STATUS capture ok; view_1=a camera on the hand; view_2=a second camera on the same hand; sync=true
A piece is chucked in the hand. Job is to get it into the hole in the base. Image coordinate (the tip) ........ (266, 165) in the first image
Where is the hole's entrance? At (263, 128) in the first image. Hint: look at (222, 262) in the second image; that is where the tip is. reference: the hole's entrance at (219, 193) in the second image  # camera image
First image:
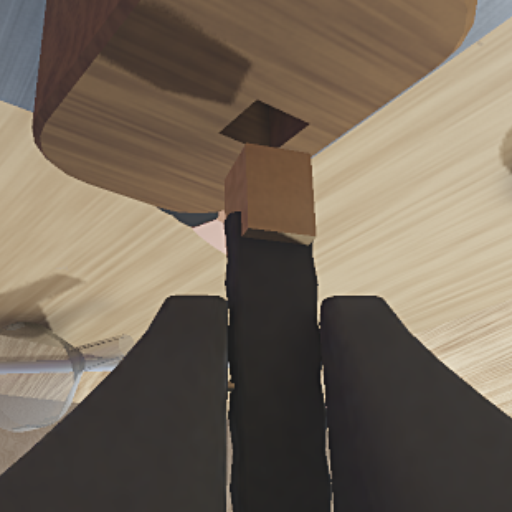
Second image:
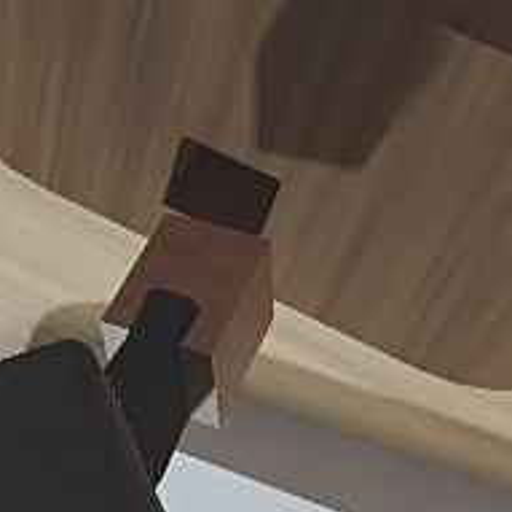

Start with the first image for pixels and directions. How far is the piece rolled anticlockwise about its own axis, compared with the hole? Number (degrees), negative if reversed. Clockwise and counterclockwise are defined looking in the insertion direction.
16.9
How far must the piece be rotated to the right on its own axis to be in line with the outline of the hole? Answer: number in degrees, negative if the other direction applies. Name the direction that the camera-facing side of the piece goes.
16.9
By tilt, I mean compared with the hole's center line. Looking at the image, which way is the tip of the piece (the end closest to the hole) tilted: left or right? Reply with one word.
left
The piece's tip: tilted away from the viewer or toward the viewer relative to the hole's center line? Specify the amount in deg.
1.3° toward
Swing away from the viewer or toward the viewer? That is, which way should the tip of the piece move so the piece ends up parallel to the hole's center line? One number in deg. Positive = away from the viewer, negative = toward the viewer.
1.3
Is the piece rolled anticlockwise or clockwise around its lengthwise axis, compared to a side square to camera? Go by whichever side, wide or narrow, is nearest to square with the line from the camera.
Clockwise
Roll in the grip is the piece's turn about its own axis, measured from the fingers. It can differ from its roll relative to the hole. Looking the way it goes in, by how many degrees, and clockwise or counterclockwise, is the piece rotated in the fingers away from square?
It's rotated 18.0° clockwise away from square.
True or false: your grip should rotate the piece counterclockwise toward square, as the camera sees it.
True
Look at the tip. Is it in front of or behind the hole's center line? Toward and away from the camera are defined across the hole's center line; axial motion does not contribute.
In front
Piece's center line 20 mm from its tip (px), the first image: (273, 324)
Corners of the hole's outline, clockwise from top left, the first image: (218, 133), (256, 99), (310, 123), (270, 154)
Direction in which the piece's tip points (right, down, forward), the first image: [-0.03, -0.94, 0.33]
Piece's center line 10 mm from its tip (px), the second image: (164, 367)
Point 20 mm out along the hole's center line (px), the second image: (107, 386)
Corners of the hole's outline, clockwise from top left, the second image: (182, 134), (282, 181), (255, 248), (161, 203)
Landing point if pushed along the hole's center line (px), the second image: (260, 193)
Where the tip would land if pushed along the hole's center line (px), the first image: (265, 111)
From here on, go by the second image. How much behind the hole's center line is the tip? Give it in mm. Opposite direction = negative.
-2.3
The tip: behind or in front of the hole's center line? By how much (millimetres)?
2.3 mm in front
